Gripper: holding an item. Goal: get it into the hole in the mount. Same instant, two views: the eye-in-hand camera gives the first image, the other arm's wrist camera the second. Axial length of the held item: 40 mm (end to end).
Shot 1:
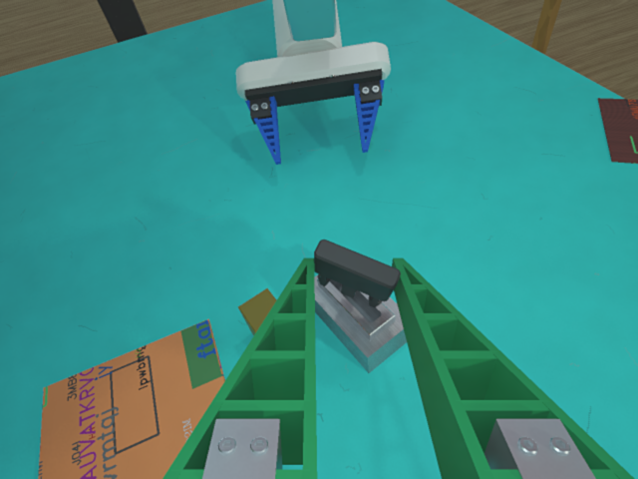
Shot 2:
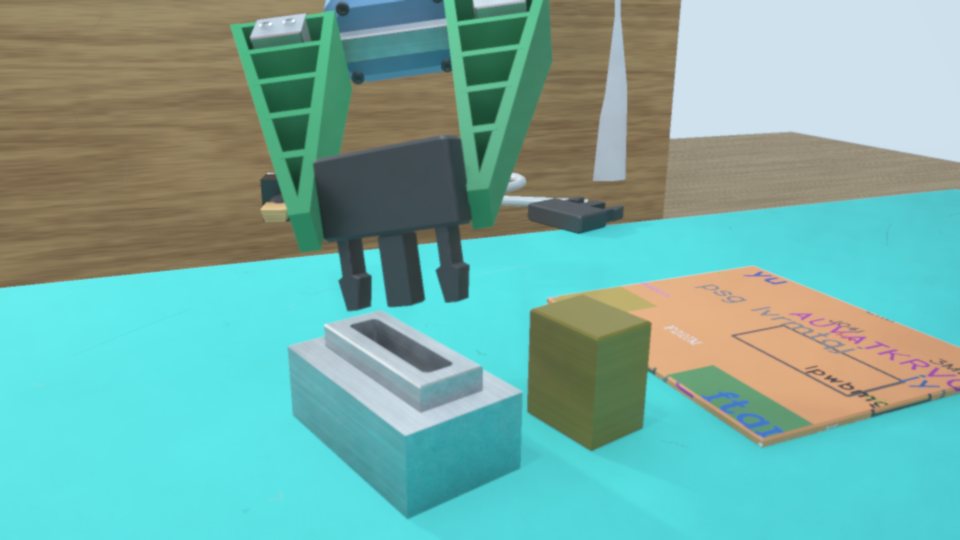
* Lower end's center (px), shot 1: (349, 290)
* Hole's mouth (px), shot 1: (354, 296)
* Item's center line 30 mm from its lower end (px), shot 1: (354, 270)
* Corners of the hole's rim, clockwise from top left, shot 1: (327, 279), (339, 271), (382, 314), (370, 323)
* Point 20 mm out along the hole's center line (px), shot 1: (352, 276)
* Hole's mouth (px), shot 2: (398, 343)
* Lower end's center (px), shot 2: (406, 304)
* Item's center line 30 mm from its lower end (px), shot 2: (390, 186)
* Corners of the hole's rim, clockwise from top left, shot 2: (347, 325), (375, 318), (455, 364), (425, 374)
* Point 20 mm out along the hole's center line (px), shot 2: (396, 268)
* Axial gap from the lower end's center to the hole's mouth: 9.8 mm
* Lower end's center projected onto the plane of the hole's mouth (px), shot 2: (407, 340)
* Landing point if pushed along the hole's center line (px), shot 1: (350, 299)
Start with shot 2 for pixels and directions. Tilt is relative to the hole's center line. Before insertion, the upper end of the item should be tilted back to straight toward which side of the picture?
Right
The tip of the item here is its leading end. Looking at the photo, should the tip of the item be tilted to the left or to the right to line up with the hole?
To the left.
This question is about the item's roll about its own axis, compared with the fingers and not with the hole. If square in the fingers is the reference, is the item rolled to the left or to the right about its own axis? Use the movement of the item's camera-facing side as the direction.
Left
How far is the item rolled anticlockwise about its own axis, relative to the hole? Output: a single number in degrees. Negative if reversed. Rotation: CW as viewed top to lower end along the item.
28.4
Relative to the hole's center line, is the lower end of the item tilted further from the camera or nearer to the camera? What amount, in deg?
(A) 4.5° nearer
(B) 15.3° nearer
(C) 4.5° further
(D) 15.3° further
B
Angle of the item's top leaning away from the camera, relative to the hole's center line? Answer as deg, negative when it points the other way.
15.3
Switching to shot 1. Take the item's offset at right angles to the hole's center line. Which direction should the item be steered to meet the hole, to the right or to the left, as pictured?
It should be steered to the right.
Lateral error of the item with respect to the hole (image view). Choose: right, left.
Left
